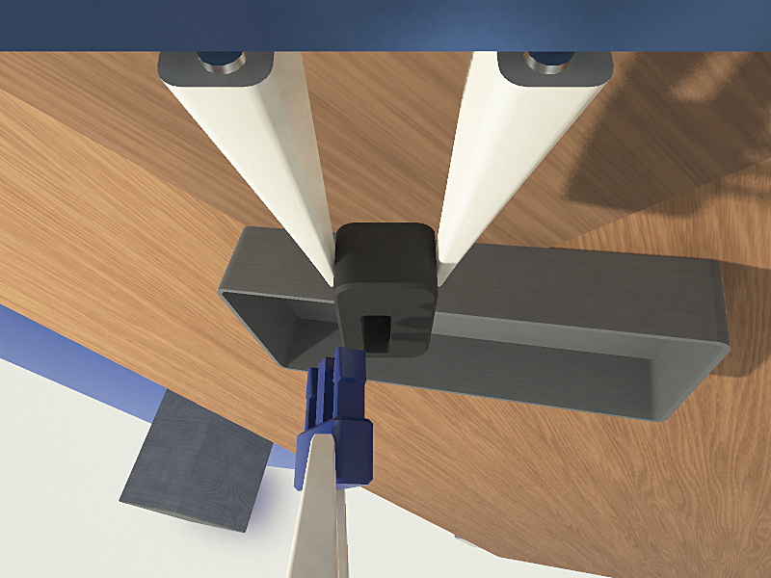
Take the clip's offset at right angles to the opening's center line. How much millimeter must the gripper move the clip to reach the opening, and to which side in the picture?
11.1 mm to the right
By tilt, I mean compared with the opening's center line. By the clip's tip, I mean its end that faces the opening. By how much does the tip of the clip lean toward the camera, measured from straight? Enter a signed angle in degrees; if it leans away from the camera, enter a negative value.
5°
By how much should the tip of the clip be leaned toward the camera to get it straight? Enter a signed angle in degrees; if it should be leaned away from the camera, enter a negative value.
-5°
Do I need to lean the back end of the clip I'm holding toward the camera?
Yes.
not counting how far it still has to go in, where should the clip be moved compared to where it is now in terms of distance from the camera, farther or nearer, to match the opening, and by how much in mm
farther, 7.0 mm
